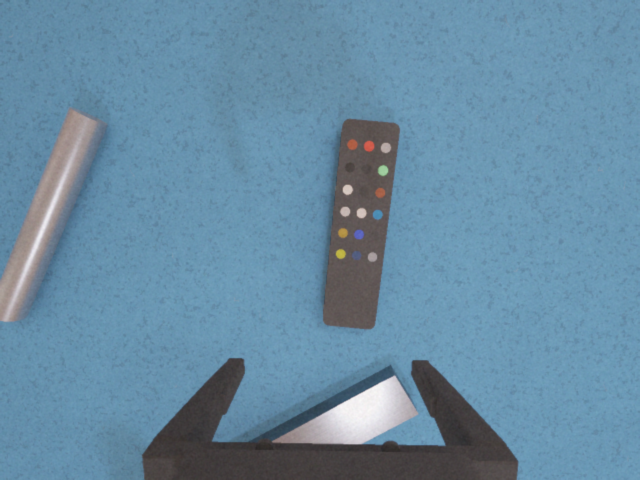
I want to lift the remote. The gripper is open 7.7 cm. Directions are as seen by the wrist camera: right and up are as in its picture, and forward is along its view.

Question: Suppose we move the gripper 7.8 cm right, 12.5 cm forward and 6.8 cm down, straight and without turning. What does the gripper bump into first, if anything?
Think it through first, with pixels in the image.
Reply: Path of the gripper's tip: [327, 367] to [414, 386]
Height above the table: 11.2 cm to -0.4 cm
After 14.3 cm, a finger hits the steel bar at [361, 415].
Answer: The steel bar
